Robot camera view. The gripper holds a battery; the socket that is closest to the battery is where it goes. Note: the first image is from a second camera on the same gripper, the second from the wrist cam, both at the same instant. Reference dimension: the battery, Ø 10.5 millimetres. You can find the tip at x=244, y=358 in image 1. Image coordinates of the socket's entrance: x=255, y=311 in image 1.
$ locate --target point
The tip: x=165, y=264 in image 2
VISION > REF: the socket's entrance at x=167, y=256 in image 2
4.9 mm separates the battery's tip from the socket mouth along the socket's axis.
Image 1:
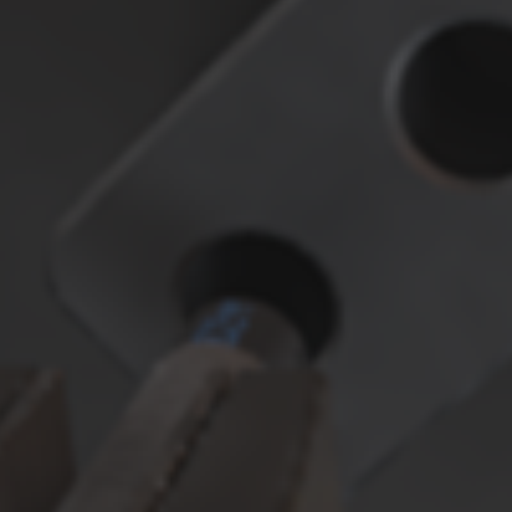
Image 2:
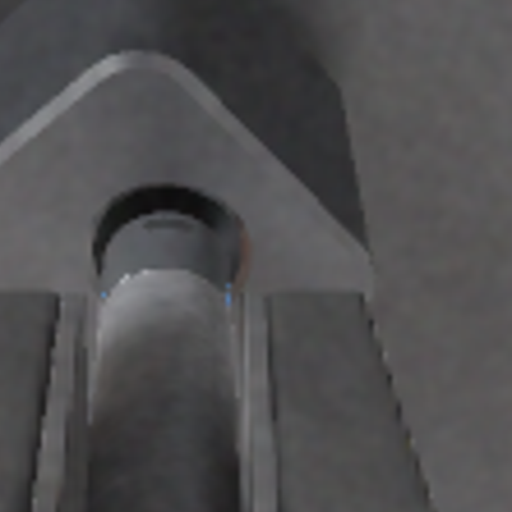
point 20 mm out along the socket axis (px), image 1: x=194, y=411
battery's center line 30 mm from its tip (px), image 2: x=163, y=489
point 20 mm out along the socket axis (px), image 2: x=162, y=388
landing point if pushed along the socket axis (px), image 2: x=166, y=235
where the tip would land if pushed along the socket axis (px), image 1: x=257, y=335

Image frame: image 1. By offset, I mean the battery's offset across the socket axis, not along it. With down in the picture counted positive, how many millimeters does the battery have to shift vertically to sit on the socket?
-2.1 mm

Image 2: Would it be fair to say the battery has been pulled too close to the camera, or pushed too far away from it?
pulled
